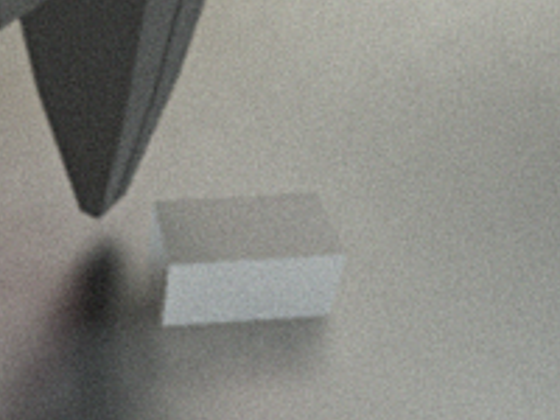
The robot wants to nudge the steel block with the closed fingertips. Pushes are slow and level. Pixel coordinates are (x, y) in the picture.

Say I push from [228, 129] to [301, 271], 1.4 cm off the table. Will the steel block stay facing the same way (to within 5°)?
No.
